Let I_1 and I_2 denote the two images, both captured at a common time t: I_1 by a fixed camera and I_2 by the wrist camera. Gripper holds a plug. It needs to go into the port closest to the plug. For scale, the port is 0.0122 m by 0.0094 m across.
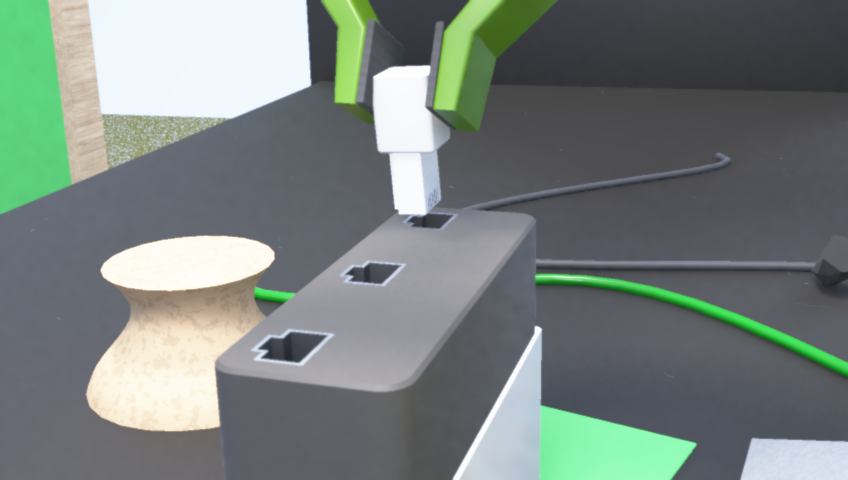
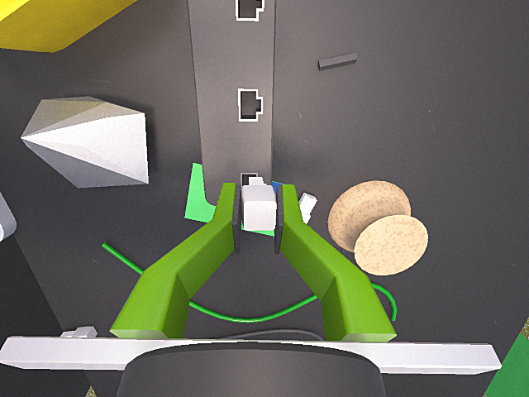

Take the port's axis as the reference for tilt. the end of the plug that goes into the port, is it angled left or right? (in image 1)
right

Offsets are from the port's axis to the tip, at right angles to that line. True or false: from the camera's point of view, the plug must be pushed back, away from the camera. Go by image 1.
False

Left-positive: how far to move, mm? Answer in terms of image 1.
-2.8 mm

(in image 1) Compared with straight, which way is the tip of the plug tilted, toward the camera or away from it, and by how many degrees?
Away from the camera, 2°

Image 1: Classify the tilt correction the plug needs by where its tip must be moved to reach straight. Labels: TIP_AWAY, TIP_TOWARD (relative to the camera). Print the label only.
TIP_TOWARD

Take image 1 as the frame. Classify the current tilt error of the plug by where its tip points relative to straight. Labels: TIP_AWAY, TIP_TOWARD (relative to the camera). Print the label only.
TIP_AWAY
